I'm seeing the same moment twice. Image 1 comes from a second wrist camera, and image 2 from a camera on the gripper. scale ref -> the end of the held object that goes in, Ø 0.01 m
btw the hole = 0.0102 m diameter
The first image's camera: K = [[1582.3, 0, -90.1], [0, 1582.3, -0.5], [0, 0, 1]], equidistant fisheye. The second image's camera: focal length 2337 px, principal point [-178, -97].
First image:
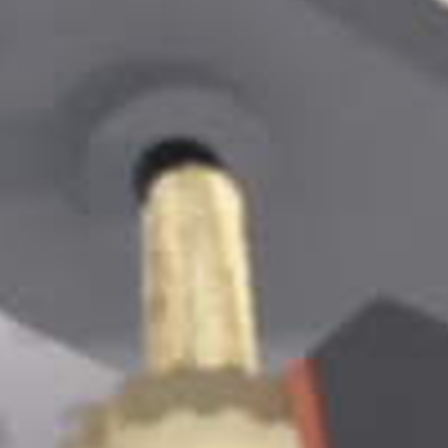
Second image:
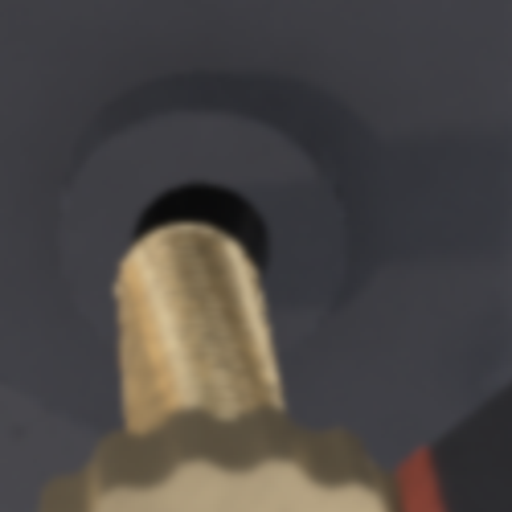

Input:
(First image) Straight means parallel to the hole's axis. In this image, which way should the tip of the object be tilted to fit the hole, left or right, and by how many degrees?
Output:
Left, 3 degrees

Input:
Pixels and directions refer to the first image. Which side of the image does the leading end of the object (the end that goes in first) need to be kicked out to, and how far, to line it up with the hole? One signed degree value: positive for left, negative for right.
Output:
3°

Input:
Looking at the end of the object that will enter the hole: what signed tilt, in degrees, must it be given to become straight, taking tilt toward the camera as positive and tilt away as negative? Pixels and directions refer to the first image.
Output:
-2°

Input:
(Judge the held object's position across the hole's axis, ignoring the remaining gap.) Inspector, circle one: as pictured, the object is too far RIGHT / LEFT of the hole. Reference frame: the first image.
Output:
Right
